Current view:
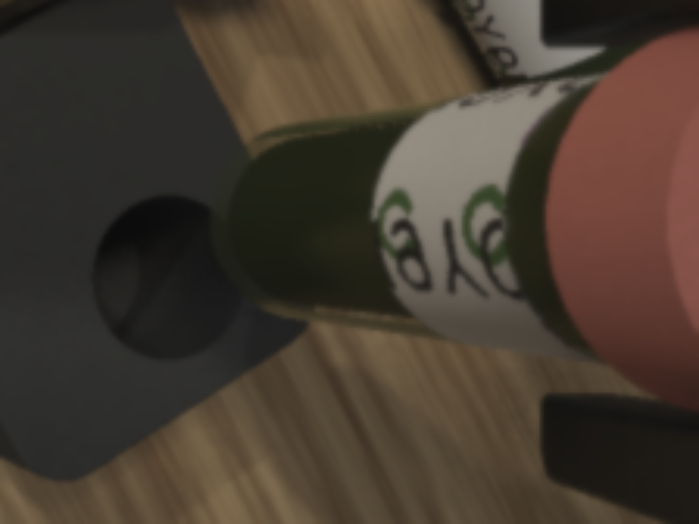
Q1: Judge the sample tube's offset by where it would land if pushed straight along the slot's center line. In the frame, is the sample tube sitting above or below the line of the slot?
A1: Above

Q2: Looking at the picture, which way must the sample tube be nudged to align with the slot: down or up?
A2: Down

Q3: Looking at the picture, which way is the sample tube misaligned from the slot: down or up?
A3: Up

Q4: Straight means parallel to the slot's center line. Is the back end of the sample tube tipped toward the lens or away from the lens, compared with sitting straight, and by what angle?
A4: Toward the lens, 7.0°

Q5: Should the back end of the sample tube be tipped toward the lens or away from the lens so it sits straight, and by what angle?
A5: Away from the lens, 7.0°

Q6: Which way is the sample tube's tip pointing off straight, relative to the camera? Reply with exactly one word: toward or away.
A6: away

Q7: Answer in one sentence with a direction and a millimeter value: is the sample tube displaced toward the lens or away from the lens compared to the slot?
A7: It is displaced 1 mm toward the lens.
